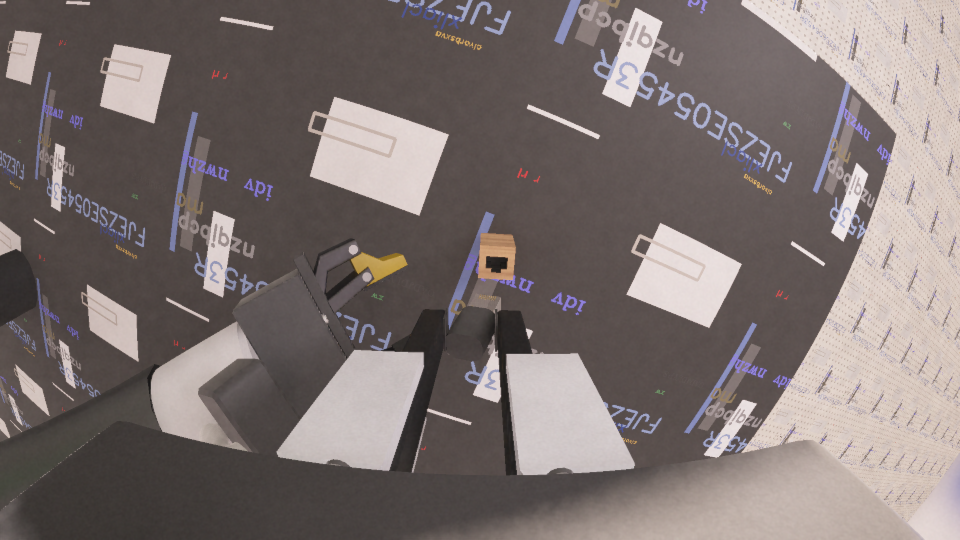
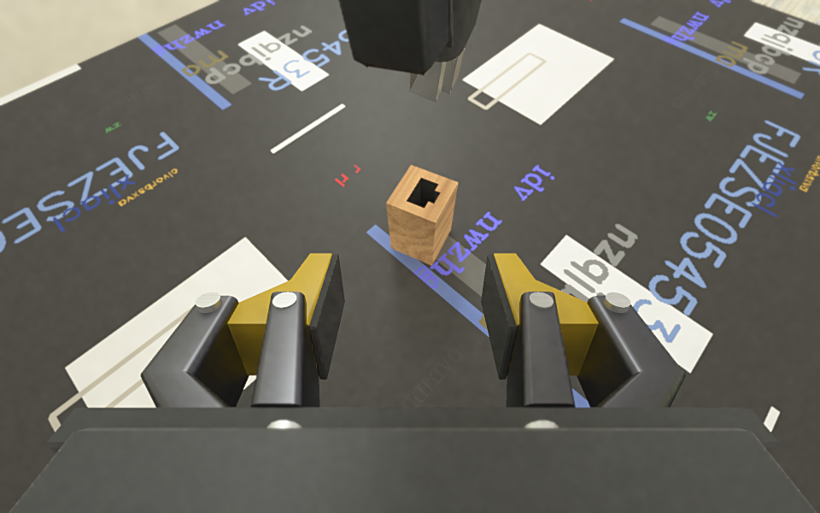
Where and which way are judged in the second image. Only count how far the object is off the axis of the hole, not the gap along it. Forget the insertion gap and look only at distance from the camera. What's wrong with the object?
Too close to the camera.
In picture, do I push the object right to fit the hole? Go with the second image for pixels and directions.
No
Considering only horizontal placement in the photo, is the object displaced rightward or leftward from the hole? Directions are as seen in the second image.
It's displaced rightward.
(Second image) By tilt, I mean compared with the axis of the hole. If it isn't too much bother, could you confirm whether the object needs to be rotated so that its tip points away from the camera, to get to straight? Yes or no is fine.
No
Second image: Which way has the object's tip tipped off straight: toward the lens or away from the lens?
Away from the lens, by 18°.
